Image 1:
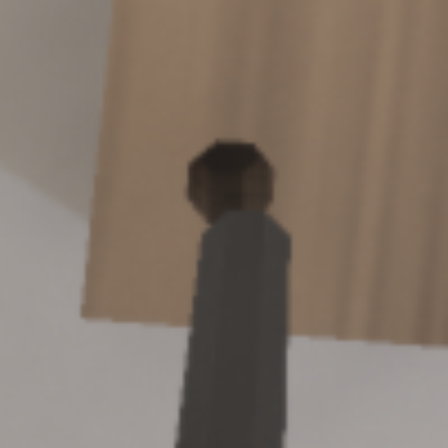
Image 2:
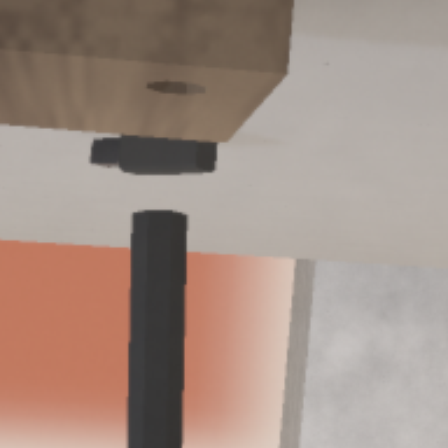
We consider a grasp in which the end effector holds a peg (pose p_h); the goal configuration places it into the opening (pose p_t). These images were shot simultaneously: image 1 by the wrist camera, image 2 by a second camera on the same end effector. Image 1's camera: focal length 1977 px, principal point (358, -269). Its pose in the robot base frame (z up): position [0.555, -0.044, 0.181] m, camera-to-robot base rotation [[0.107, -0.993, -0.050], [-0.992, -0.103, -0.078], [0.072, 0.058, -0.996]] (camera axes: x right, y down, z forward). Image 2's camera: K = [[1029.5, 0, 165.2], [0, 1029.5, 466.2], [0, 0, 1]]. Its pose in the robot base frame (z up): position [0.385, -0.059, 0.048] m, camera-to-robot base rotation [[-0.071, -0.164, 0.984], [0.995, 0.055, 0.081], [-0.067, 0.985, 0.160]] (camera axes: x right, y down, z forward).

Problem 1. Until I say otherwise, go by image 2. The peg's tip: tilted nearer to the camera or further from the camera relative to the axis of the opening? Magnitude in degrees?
9 degrees further
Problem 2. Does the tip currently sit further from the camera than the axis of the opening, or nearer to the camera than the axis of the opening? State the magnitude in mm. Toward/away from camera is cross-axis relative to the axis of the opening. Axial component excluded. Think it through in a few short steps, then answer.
Image 2: tip at (159, 216), opening at (176, 87)
Image 1: tip at (245, 252), opening at (230, 183)
Let g be the gap along the axis, d the offset away from image 2's camera, and s the offset to the right in image 2
s ≈ -1.0 mm
In image 2 it looks 14.4 mm out along the axis: 0.98 g + 0.19 d = 14.4
In image 1 it looks 4.9 mm out along the axis: 0.28 g - 0.96 d - 0.06 s = 4.9
Solving: g = 14.8 mm, d = -0.7 mm
Answer: 0.7 mm nearer
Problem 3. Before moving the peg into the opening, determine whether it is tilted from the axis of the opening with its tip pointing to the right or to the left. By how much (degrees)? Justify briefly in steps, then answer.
Tip at (159, 216)
20 mm back along its center line: (155, 385)
If it were straight, that would be at (148, 385)
The difference has a component of 7.3 px to the right
At about 8.35 px/mm, that's 7.3 / 8.35 = 0.9 mm
Its tail end leans asin(0.9 / 20) = 3° that way, so its tip points to the left
Answer: 3 degrees left
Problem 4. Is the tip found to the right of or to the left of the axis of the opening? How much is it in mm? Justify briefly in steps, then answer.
Tip at (159, 216), opening at (176, 87)
Gap along the axis ≈ 14.8 mm
Pushed straight in, it lands at (168, 86)
Its miss has a component of 8.5 px to the left
Scale that way ≈ 8.6 px/mm
Offset = 8.5 / 8.6 = 1.0 mm
Answer: 1.0 mm left
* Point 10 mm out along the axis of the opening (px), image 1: (231, 221)
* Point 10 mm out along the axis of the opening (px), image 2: (170, 176)
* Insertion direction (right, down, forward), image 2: [0.07, -0.98, -0.16]
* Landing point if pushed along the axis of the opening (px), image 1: (242, 193)
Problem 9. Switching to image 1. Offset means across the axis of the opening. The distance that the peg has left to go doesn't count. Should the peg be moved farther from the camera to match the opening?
No
